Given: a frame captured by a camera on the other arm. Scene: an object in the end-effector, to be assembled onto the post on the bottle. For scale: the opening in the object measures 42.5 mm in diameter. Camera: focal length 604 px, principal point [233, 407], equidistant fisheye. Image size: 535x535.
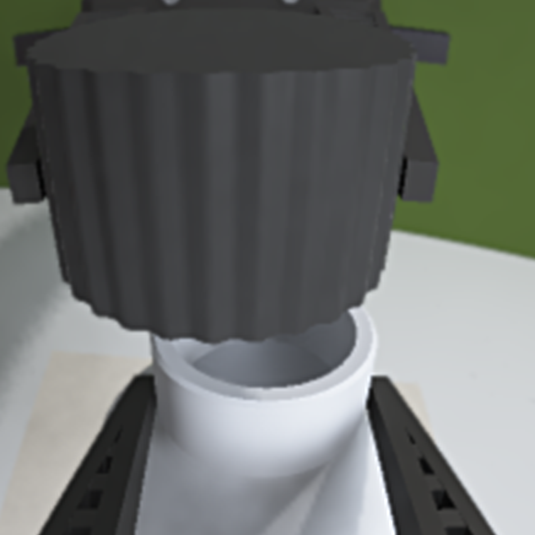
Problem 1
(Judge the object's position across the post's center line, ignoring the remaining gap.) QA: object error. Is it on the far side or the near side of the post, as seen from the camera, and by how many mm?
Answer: Near side, 8.2 mm
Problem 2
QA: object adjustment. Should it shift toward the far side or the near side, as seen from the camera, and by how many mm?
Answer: Far side, 8.2 mm
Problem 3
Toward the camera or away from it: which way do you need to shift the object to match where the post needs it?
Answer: Away
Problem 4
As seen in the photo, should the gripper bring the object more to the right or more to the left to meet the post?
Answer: It should bring it more to the right.
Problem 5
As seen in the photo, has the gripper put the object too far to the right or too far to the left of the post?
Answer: It has put it too far to the left.
